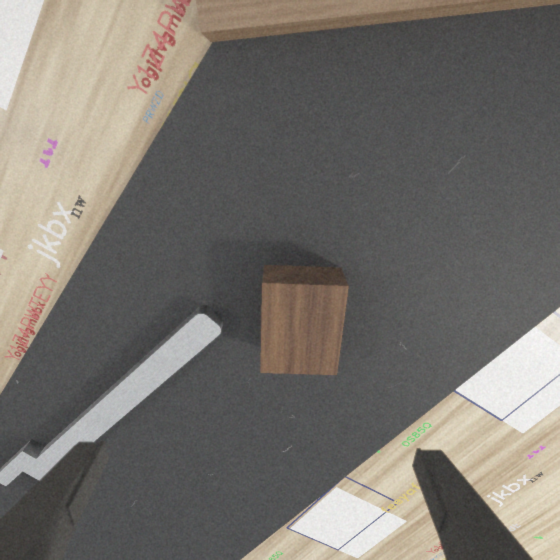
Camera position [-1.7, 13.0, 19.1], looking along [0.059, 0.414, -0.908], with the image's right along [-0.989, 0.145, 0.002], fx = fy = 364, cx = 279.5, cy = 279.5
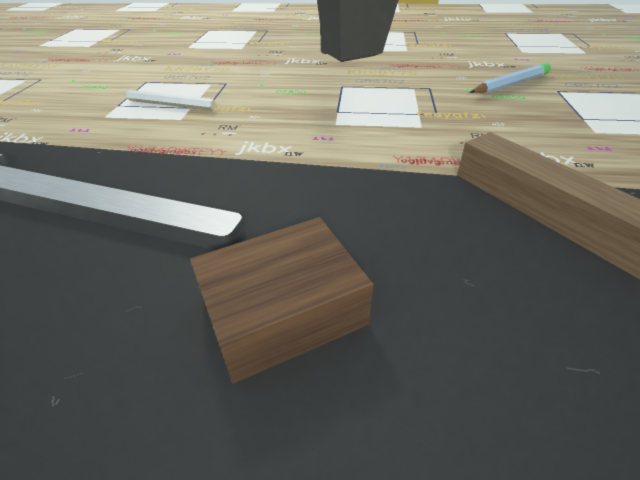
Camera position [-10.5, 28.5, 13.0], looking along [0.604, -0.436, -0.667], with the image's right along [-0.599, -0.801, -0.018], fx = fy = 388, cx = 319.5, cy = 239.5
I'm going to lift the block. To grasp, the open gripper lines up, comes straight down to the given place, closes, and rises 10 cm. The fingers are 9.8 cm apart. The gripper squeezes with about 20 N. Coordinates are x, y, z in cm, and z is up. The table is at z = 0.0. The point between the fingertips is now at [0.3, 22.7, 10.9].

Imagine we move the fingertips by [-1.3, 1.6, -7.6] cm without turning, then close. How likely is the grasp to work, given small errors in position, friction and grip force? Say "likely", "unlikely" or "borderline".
unlikely

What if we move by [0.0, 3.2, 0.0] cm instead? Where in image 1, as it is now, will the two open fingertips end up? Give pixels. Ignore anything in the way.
[138, 513] and [413, 518]

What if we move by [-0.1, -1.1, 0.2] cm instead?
[97, 429] and [420, 436]

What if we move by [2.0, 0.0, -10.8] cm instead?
[152, 299] and [318, 304]

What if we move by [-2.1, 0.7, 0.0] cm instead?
[175, 457] and [477, 464]
